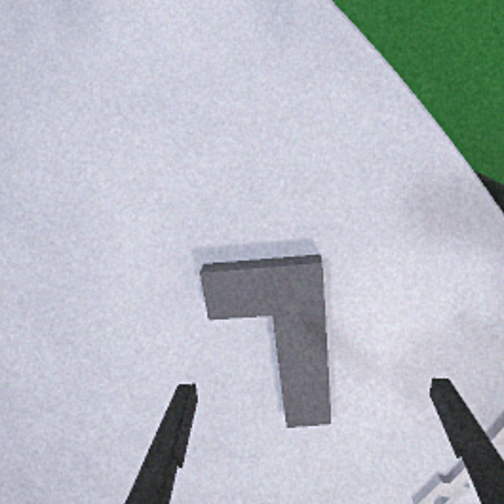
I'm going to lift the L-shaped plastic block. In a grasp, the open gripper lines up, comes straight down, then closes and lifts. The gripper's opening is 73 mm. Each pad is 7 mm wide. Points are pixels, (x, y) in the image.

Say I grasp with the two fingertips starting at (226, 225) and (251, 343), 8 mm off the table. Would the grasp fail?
No.
